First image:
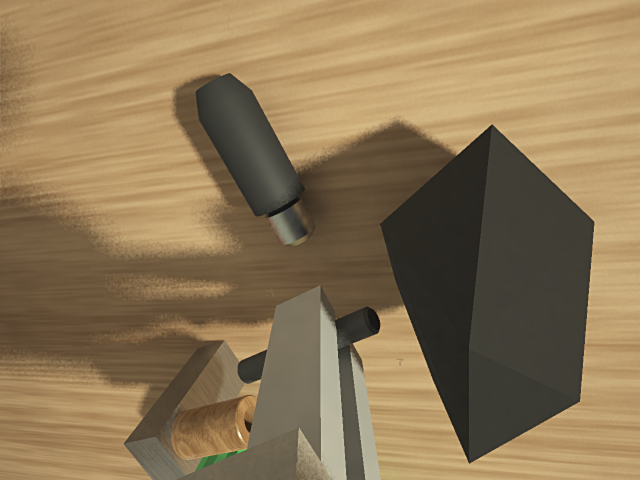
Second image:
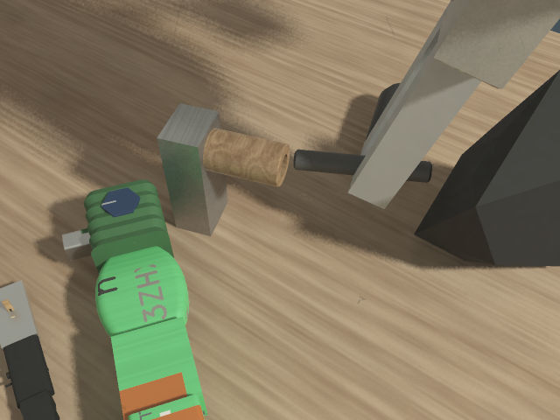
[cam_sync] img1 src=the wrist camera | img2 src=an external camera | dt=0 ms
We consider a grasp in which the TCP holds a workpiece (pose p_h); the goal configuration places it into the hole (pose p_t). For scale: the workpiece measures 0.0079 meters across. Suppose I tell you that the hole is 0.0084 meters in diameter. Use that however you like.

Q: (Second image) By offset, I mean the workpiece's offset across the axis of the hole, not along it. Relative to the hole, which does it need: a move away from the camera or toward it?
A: toward
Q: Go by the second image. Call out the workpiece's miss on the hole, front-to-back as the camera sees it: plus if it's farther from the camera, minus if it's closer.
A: +15 mm
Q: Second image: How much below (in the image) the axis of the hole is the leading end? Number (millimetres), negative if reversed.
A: -3
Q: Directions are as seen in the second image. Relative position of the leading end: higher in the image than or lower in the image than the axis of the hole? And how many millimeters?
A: 3 mm higher
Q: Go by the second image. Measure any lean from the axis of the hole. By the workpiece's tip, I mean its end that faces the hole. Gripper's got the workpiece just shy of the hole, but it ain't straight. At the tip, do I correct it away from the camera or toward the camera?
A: Away
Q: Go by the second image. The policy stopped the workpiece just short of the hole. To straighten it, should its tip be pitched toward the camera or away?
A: Its tip should be pitched away from the camera.
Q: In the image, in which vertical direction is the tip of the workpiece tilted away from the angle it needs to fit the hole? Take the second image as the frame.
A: Down
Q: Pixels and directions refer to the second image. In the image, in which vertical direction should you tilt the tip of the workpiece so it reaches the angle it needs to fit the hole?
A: Up
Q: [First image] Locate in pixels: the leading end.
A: [244, 372]
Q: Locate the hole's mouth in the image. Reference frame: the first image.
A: [252, 420]
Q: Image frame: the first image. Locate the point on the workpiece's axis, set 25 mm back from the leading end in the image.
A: [302, 348]
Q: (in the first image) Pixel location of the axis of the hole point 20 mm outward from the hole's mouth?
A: [305, 408]
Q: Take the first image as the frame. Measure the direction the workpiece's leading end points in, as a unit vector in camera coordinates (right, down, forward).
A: [-0.77, 0.42, 0.48]
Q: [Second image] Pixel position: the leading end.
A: [294, 159]
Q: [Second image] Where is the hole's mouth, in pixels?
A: [283, 165]
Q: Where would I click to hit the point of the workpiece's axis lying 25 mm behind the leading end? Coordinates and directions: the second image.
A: [360, 165]
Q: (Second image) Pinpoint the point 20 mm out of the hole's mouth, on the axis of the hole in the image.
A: [338, 177]
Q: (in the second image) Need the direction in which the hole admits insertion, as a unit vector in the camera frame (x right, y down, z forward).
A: [-0.95, -0.23, 0.19]
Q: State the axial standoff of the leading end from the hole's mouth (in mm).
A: 1
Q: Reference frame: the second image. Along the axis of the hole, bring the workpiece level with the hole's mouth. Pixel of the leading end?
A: [293, 159]
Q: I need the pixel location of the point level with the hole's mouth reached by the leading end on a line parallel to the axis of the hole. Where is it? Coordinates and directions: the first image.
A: [243, 372]
